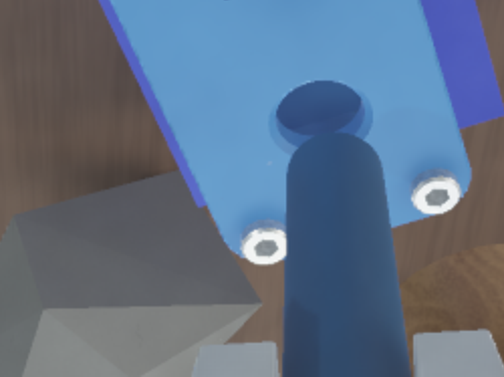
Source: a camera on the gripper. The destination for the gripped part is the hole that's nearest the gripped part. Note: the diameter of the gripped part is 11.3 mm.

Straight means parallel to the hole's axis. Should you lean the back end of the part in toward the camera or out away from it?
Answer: away
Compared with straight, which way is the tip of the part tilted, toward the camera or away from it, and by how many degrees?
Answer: Away from the camera, 14°
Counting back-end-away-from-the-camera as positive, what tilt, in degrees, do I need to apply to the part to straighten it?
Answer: 14 degrees
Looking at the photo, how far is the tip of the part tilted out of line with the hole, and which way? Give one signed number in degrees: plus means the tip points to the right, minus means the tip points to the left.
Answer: 4°
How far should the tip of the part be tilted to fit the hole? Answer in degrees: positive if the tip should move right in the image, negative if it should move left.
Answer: -4°
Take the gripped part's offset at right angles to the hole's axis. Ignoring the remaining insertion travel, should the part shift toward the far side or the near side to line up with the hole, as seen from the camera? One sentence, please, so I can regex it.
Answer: It should shift toward the far side.
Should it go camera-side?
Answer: No.
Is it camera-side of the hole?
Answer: Yes.
